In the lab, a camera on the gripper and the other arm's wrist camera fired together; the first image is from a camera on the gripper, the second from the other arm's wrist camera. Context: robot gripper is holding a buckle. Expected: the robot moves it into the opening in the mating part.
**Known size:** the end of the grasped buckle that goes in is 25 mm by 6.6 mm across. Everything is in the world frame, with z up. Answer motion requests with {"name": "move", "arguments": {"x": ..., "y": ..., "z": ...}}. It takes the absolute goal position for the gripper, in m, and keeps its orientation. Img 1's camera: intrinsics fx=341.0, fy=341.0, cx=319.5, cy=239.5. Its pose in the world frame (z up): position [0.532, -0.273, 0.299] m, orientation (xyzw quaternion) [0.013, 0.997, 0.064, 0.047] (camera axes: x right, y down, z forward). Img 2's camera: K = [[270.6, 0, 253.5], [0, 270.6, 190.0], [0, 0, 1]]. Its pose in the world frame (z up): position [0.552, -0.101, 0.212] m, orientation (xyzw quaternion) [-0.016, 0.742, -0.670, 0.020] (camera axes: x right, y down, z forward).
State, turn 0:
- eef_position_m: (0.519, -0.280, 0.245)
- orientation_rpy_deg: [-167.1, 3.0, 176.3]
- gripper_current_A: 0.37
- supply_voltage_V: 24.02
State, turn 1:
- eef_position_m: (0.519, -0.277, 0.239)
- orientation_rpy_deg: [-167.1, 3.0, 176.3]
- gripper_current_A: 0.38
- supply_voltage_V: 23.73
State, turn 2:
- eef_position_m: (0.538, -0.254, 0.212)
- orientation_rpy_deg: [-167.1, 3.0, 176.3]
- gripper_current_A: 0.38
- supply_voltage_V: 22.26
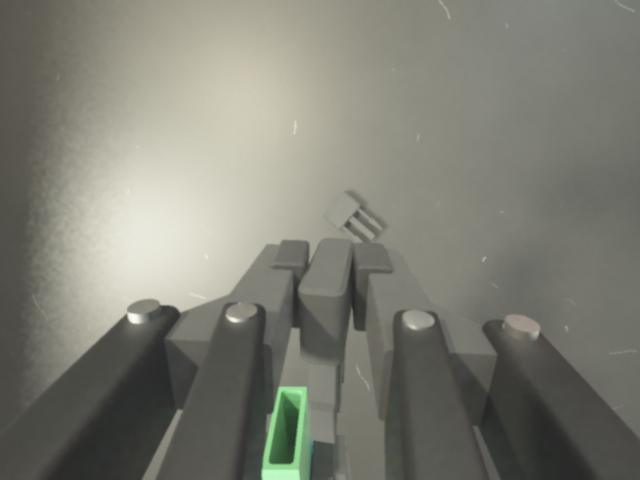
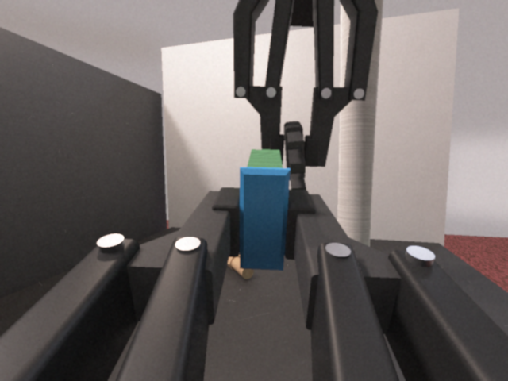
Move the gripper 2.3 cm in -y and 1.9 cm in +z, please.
{"name": "move", "arguments": {"x": 0.538, "y": -0.277, "z": 0.231}}
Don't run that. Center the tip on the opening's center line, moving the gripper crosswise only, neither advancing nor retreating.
{"name": "move", "arguments": {"x": 0.552, "y": -0.255, "z": 0.208}}
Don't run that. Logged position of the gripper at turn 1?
(0.519, -0.277, 0.239)
